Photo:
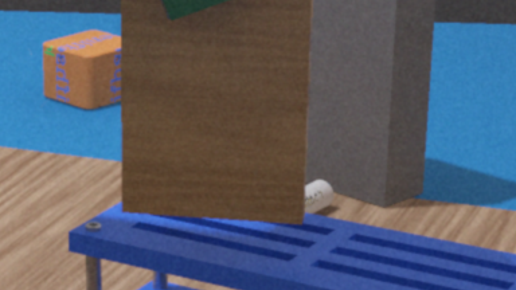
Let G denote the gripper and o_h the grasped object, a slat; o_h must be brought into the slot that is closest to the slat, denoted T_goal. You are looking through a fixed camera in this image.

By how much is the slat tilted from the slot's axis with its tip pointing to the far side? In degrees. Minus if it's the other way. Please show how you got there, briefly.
If it were straight, the slat would be seen about 69° from end-on
It's seen about 69° from end-on
Its rear end leans 69 - 69 = 0°
Answer: 0
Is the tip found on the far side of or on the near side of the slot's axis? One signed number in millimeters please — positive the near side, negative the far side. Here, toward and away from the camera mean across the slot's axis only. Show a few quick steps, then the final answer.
Tip at [212, 215], slot at [212, 240]
Gap along the axis ≈ 9.5 mm
Pushed straight in, it lands at [211, 245]
Its miss has a component of 4.7 px to the near side
Scale that way ≈ 1.22 px/mm
Offset = 4.7 / 1.22 = 3.9 mm
Answer: 3.9
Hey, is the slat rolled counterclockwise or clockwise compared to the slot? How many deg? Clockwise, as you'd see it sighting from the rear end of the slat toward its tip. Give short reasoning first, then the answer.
Across its tip, its midline runs from [123, 209] to [303, 221]
Matched to the slot, that would run from [134, 199] to [293, 232]
So it's rolled about 20° counterclockwise
Answer: counterclockwise, 20°
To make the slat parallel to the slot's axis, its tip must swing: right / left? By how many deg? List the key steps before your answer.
Tip at [212, 215]
50 mm back along its center line: [215, 52]
If it were straight, that would be at [215, 52]
The difference has a component of 0.0 px right
At about 3.54 px/mm, that's 0.0 / 3.54 = 0.0 mm
Its rear end leans asin(0.0 / 50) = 0° that way
Answer: 0°
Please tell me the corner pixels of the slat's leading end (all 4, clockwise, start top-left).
[124, 206], [304, 218], [302, 225], [121, 212]
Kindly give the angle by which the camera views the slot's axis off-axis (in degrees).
69°
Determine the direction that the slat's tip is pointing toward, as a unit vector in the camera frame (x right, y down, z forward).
[0.05, 0.91, 0.40]
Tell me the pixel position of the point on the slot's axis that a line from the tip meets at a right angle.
[212, 211]
